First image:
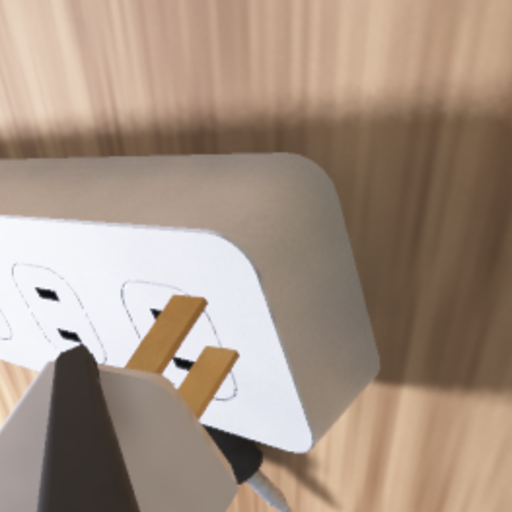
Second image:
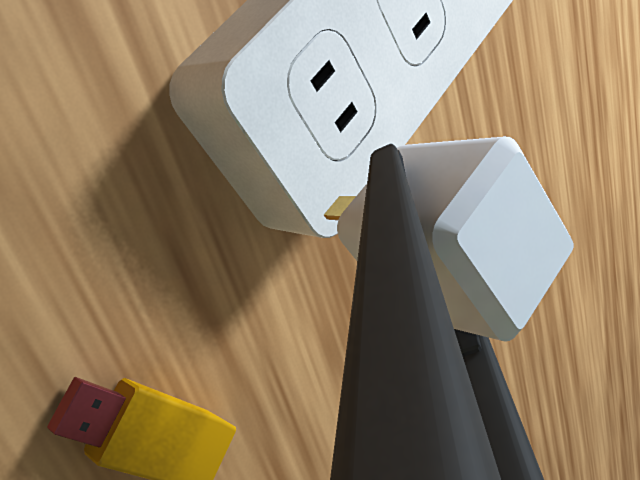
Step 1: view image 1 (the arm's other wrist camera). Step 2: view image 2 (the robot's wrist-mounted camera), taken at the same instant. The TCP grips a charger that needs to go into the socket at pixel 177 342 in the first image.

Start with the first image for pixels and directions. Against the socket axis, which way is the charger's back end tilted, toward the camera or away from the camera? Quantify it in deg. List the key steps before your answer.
If it were straight, the charger would be seen about 59° from end-on
It's seen about 62° from end-on
Its back end leans 62 - 59 = 3° away from the camera, so its tip points toward the camera
=> away, 3 deg
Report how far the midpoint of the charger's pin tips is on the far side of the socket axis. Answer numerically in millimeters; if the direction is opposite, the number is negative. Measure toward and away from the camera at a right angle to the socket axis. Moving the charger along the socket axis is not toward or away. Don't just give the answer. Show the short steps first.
The first image: tip at (208, 323), socket at (177, 342)
The second image: tip at (347, 226), socket at (334, 96)
Let g be the gap along the axis, d the offset away from the first image's camera, and s the offset to the right in the first image
s ≈ 1.6 mm
In the first image it looks -5.3 mm out along the axis: 0.87 g + 0.49 d = -5.3
In the second image it looks 30.0 mm across the axis (down is positive): -0.97 d - 0.23 s = 30.0
Solving: g = 11.5 mm, d = -31.3 mm
=> -31.3
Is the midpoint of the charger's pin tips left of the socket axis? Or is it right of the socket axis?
right
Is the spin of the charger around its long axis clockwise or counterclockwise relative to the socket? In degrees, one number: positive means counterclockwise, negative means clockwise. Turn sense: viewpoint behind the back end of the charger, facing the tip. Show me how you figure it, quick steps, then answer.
Across its tip, its midline runs from (192, 322) to (224, 325)
Matched to the socket, that would run from (192, 322) to (224, 325)
So it's rolled about 0°
=> 0
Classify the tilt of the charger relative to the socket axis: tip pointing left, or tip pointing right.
left
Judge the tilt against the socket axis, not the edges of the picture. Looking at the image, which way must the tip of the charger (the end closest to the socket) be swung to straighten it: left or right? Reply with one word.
right
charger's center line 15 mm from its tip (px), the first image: (160, 397)
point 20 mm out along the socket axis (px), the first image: (113, 408)
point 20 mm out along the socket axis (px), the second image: (397, 94)
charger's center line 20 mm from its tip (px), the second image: (404, 231)
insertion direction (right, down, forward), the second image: [-0.69, -0.13, 0.71]
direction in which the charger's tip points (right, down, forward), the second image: [-0.56, -0.07, 0.83]
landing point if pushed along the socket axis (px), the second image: (314, 221)
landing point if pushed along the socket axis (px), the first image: (250, 279)
